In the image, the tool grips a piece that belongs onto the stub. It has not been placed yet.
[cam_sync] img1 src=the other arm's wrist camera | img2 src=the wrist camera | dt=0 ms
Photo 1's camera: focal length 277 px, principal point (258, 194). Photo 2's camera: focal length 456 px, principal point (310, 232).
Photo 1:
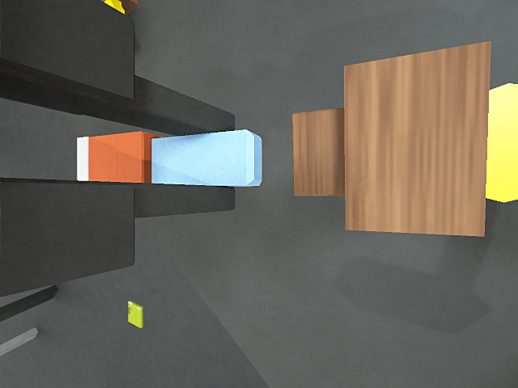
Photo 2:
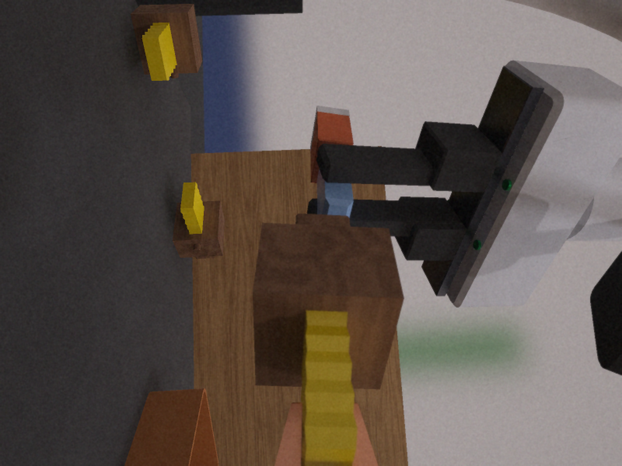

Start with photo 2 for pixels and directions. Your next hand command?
Twist the piece 5° clockwise, as seen from its tail end. Move the piece 6.3 mm right. Then slide it straight on.

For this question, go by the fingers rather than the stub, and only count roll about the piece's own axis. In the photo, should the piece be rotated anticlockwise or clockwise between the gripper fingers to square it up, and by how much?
It should be rotated 3° anticlockwise between the fingers.
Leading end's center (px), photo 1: (299, 156)
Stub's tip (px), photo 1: (258, 159)
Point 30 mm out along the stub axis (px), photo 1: (345, 154)
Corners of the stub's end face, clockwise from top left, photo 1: (254, 136), (262, 139), (262, 180), (254, 179)
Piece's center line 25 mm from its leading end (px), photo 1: (374, 152)
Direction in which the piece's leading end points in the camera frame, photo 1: [-0.92, 0.00, 0.38]
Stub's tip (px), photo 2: (335, 220)
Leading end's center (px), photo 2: (320, 242)
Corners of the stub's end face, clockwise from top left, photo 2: (329, 204), (348, 207), (340, 236), (323, 234)
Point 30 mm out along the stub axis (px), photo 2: (338, 271)
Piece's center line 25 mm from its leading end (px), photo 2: (321, 289)
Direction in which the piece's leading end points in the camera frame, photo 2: [0.00, -0.62, 0.78]
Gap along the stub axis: 13.6 mm
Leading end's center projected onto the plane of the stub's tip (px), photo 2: (319, 221)
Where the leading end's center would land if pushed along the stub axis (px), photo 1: (264, 157)
